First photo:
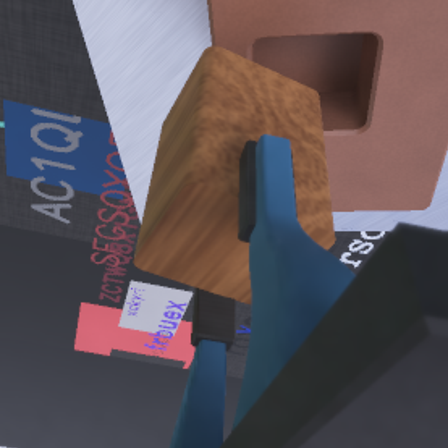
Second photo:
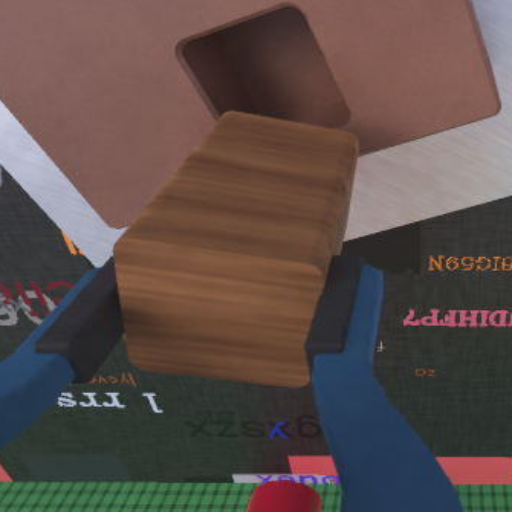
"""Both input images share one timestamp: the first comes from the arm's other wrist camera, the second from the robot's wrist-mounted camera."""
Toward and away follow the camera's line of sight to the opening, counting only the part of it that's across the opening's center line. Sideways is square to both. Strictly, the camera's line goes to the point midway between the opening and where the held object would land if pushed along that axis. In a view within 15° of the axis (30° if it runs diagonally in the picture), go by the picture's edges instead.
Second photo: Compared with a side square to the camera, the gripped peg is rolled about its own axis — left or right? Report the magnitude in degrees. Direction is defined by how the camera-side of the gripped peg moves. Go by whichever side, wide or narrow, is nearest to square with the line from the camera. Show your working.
Across its leading end, its midline runs from (220, 166) to (352, 188)
Square to the camera, that would run from (223, 151) to (348, 202)
So it's rolled about 16° left
Answer: 16 degrees left
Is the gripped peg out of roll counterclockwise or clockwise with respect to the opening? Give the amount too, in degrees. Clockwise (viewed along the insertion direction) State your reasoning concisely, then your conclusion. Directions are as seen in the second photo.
Across its leading end, its midline runs from (220, 166) to (352, 188)
Matched to the opening, that would run from (230, 195) to (347, 159)
So it's rolled about 31° clockwise
Answer: 31 degrees clockwise
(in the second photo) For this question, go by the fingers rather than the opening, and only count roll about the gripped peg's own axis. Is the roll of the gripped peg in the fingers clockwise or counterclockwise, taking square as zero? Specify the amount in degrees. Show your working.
Across its leading end, its midline runs from (220, 166) to (352, 188)
Square in the fingers, that would run from (222, 178) to (352, 177)
So it's rolled about 13° clockwise
Answer: 13 degrees clockwise
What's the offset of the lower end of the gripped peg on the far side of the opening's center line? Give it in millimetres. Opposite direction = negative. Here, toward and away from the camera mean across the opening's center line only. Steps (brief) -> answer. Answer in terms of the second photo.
The second photo: leading end at (287, 177), opening at (268, 87)
The first photo: leading end at (237, 113), opening at (311, 89)
Let g be the gap along the axis, d the offset away from the second photo's camera, and s the offset to the right in the second photo
s ≈ 14.0 mm
In the second photo it looks 13.6 mm out along the axis: 0.49 g + 0.86 d - 0.11 s = 13.6
In the first photo it looks 2.8 mm out along the axis: 0.61 g - 0.71 d + 0.36 s = 2.8
Solving: g = 10.1 mm, d = 11.8 mm
Answer: 11.8
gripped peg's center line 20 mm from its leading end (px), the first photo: (233, 174)
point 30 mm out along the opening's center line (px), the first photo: (323, 177)
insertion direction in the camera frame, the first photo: [0.07, -0.71, 0.70]
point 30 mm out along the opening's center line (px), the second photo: (213, 154)
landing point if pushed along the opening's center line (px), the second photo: (299, 155)
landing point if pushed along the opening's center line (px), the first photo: (238, 88)
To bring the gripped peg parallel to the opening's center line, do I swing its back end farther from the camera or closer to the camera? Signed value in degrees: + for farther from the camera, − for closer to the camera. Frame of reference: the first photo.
-1
